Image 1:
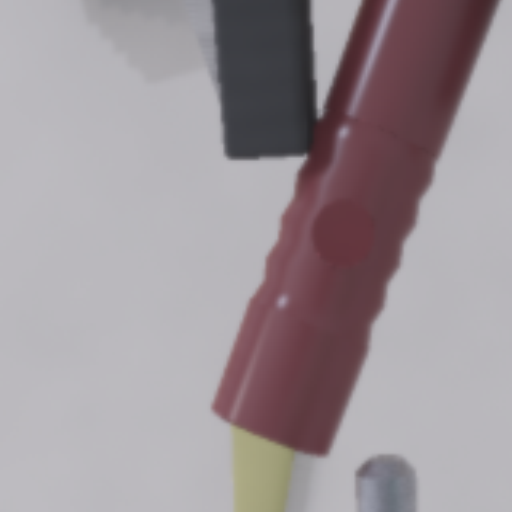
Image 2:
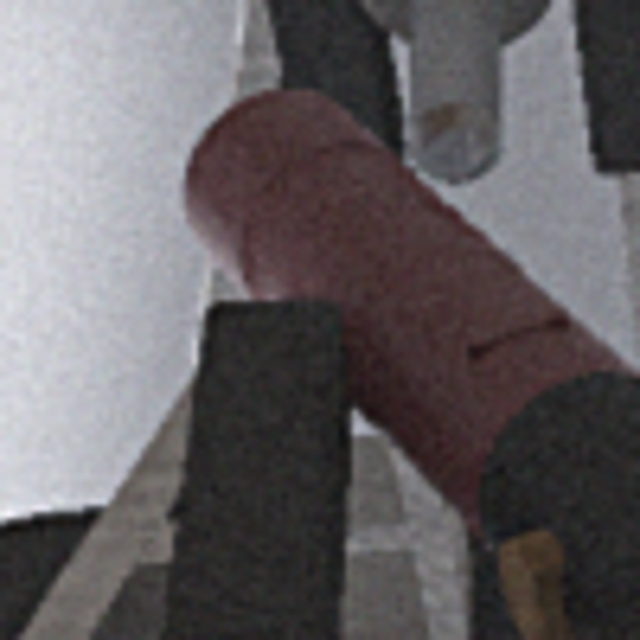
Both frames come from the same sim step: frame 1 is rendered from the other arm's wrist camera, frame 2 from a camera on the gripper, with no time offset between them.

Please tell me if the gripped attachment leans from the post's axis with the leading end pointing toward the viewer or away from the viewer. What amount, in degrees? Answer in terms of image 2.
12° away
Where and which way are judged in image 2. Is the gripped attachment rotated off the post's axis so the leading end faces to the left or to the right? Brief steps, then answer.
Leading end at (274, 181)
30 mm back along its center line: (496, 394)
If it were straight, that would be at (238, 519)
The difference has a component of 249.3 px to the right
At about 21.51 px/mm, that's 249.3 / 21.51 = 11.6 mm
Its tail end leans asin(11.6 / 30) = 23° that way, so its leading end points to the left
Final answer: left
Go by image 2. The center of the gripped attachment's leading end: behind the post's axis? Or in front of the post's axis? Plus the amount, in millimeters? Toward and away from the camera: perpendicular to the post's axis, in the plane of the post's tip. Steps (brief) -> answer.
Image 2: leading end at (274, 181), post at (455, 154)
Image 1: leading end at (269, 434), post at (385, 458)
Let g be the gap along the axis, d the offset away from image 2's camera, and s the offset to the right in image 2
s ≈ -9.8 mm
In image 2 it looks 1.6 mm out along the axis: 0.52 g + 0.86 d + 0.05 s = 1.6
In image 1 it looks 2.5 mm out along the axis: 0.98 g - 0.21 d - 0.04 s = 2.5
Solving: g = 2.4 mm, d = 1.0 mm
Final answer: 1.0 mm behind
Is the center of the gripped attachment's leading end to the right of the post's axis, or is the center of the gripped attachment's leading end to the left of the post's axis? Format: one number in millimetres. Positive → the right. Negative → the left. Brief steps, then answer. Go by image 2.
Leading end at (274, 181), post at (455, 154)
Gap along the axis ≈ 2.4 mm
Pushed straight on, it lands at (277, 159)
Its miss has a component of 177.2 px to the left
Scale that way ≈ 18.12 px/mm
Offset = 177.2 / 18.12 = 9.8 mm
Final answer: -9.8
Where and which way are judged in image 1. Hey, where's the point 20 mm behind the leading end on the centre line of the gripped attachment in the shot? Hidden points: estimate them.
(356, 201)
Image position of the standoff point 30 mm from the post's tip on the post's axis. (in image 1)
(368, 68)
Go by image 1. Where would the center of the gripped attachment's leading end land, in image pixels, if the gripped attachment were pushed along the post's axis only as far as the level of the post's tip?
(271, 462)
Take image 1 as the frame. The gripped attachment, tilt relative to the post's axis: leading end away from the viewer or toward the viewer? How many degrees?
6° toward
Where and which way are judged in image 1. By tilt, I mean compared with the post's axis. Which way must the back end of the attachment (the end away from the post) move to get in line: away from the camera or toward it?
Toward it
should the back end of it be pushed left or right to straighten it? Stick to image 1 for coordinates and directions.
left
